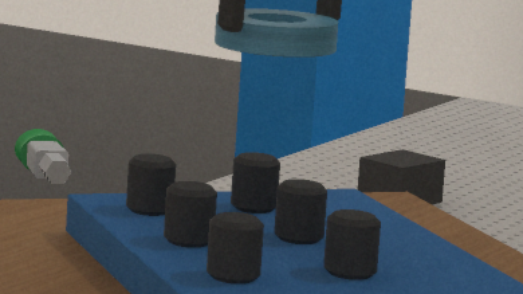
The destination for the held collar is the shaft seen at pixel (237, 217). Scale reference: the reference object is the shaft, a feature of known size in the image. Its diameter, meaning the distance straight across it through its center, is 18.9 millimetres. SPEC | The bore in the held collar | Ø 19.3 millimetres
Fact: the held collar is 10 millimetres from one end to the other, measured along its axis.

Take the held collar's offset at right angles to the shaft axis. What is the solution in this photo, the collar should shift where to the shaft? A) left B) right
A
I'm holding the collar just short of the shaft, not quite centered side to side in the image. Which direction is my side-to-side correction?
Leftward.
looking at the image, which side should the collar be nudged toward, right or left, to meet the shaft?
left
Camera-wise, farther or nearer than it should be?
Nearer
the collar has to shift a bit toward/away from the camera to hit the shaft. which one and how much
away, 29.5 mm
